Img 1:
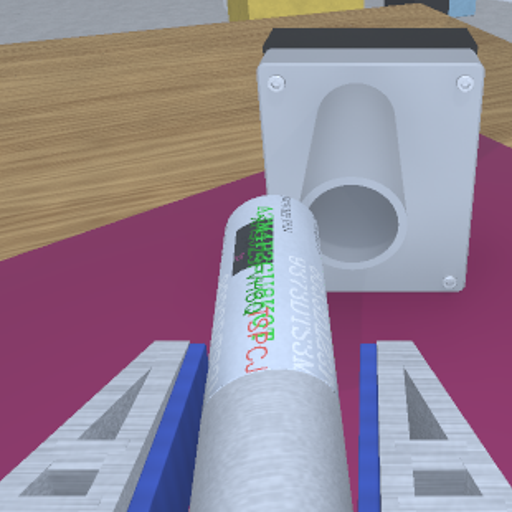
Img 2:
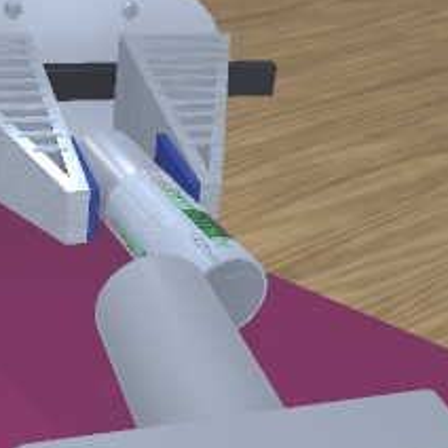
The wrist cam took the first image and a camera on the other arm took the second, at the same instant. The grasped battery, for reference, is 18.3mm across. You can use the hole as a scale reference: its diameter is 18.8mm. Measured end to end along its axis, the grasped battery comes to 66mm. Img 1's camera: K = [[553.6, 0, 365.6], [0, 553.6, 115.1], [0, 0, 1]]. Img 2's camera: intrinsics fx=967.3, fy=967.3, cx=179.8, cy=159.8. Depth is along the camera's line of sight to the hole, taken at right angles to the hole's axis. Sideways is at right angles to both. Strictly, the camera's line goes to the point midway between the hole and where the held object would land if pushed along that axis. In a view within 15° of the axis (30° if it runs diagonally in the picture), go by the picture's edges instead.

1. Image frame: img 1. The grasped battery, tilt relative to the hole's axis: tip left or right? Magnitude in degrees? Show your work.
Tip at (272, 232)
50 mm back along its center line: (272, 488)
If it were straight, that would be at (205, 490)
The difference has a component of 65.1 px right
At about 8.57 px/mm, that's 65.1 / 8.57 = 7.6 mm
Its tail end leans asin(7.6 / 50) = 9° that way, so its tip points left
Answer: 9 degrees left

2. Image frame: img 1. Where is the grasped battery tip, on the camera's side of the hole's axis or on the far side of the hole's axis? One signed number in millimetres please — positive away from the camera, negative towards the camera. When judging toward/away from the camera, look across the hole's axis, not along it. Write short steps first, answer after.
Img 1: tip at (272, 232), hole at (351, 225)
Img 2: tip at (227, 297), hole at (152, 305)
Let g be the gap along the axis, d the offset away from img 1's camera, and s the offset to the right in img 1
s ≈ -15.5 mm
In img 1 it looks 2.1 mm out along the axis: 0.58 g + 0.81 d + 0.1 s = 2.1
In img 2 it looks -5.3 mm out along the axis: 0.62 g - 0.75 d + 0.23 s = -5.3
Solving: g = 1.4 mm, d = 3.5 mm
Answer: 3.5
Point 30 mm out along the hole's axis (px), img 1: (347, 341)
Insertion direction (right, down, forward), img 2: [0.30, 0.43, -0.85]
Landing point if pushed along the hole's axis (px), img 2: (230, 301)
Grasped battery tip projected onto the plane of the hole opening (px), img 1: (273, 228)
